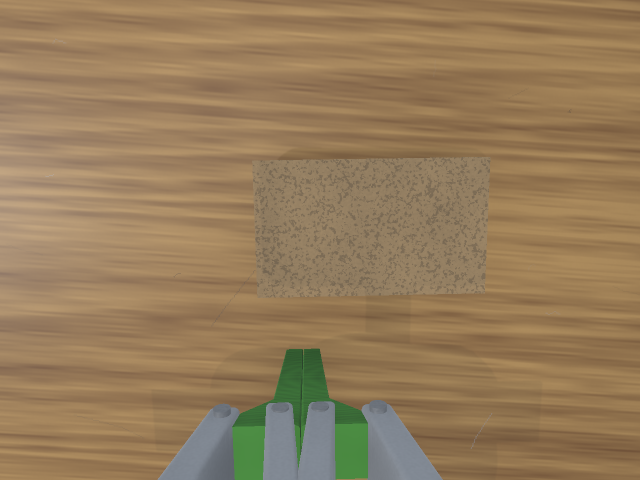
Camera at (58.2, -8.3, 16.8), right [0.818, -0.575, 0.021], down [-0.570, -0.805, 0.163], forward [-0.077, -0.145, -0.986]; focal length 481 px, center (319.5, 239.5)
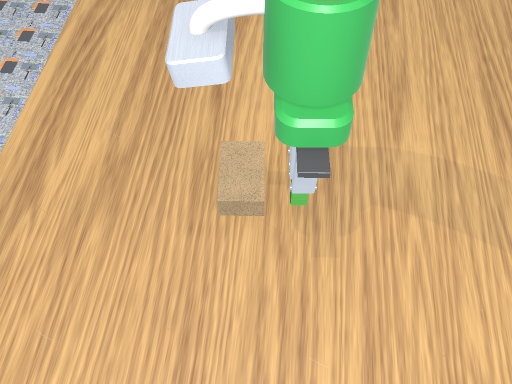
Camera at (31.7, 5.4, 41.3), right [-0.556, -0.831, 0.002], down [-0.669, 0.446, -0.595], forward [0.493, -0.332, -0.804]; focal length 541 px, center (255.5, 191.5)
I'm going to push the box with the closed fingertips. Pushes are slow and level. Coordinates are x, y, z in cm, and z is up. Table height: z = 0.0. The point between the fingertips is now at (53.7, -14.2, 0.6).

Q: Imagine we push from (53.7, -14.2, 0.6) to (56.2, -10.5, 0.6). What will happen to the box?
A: It slides, and turns clockwise by about 20° (seen from above).
